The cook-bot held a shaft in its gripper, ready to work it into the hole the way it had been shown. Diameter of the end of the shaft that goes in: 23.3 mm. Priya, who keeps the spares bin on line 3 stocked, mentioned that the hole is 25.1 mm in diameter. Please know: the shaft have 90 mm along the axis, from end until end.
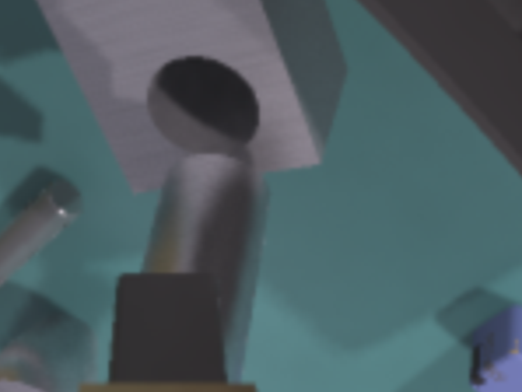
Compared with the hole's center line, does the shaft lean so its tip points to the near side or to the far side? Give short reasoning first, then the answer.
If it were straight, the shaft would be seen about 40° from end-on
It's seen about 50° from end-on
Its tail end leans 50 - 40 = 10° to the far side, so its tip points to the near side
Answer: near side
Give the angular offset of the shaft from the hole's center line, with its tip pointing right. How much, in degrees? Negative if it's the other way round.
-10
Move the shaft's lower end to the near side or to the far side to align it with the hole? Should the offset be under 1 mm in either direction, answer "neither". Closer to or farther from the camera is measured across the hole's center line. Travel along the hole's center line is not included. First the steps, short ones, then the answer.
Tip at (216, 191), hole at (202, 107)
Gap along the axis ≈ 8.5 mm
Pushed straight in, it lands at (226, 168)
Its miss has a component of 44.6 px to the far side
Scale that way ≈ 3.67 px/mm
Offset = 44.6 / 3.67 = 12.2 mm
Answer: near side
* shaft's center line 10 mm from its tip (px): (209, 227)
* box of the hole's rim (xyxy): [146, 56, 259, 156]
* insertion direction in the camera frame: [0.30, -0.69, 0.66]
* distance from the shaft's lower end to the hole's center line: 16.0 mm
